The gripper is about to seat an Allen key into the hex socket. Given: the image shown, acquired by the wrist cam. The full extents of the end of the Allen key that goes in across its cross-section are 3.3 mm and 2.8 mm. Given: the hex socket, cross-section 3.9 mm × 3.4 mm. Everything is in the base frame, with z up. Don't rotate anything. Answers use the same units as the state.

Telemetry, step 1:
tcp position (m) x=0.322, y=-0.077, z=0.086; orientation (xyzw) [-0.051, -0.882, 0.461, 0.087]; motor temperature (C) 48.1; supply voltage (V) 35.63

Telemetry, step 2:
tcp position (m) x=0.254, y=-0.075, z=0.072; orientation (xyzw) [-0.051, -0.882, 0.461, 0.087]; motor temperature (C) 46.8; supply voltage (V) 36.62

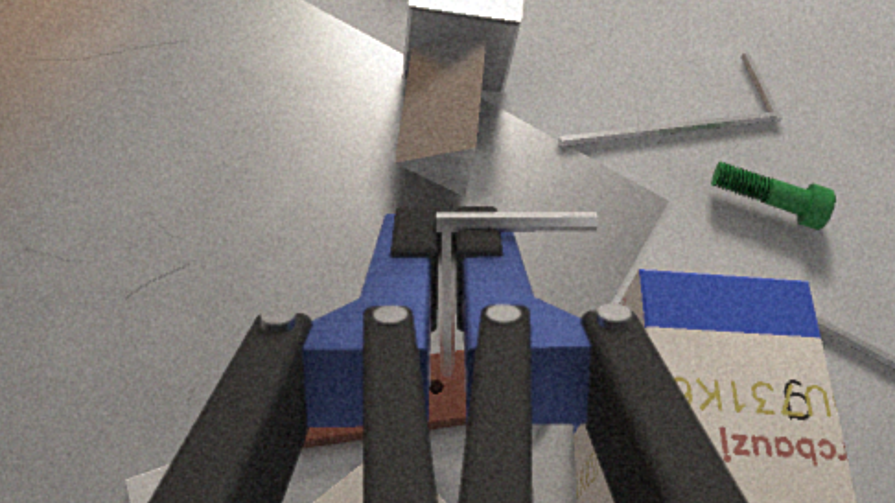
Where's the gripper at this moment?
x=0.254, y=-0.075, z=0.072
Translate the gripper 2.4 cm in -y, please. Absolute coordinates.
x=0.254, y=-0.099, z=0.072
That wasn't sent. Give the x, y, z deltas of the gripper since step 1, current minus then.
x=-0.068, y=0.002, z=-0.014
